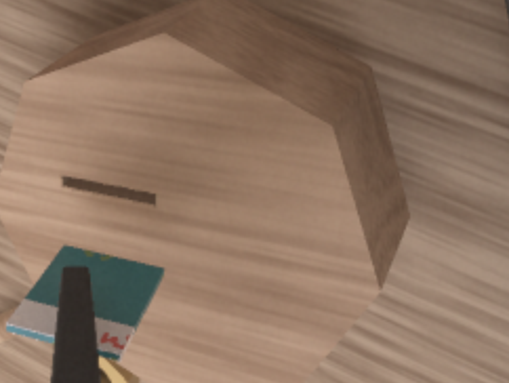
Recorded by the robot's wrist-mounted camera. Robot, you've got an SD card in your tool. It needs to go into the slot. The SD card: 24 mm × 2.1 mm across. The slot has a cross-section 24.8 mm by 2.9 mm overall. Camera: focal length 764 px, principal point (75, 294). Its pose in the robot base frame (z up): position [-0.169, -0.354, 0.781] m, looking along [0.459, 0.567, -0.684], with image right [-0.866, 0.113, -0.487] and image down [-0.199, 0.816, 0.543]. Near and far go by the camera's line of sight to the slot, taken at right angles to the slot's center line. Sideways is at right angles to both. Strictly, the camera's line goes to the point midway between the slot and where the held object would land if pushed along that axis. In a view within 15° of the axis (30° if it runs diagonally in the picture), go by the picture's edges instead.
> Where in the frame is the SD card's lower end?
(113, 259)
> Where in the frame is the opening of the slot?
(106, 190)
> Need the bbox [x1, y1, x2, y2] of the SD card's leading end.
[64, 244, 165, 275]
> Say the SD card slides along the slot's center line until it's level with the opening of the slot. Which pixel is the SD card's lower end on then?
(136, 233)
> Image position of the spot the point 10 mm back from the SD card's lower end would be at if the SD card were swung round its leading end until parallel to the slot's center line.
(92, 283)
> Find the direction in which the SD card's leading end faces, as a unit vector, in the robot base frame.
[0.15, 0.03, -0.99]
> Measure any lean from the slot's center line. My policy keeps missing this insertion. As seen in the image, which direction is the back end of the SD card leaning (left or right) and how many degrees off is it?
Right, 5 degrees
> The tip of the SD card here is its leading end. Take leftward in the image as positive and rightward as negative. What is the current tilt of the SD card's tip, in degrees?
5°
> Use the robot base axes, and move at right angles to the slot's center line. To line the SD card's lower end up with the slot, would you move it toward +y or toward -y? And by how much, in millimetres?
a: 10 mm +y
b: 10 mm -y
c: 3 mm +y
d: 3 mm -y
b
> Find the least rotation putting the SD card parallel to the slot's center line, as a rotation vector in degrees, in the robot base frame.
[-2, 9, 0]
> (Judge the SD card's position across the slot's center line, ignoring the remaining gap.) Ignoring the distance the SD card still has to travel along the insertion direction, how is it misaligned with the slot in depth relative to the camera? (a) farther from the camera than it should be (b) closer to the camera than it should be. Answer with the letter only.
a
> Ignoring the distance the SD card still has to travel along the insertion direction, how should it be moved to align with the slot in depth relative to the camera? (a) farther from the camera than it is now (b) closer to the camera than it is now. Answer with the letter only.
b
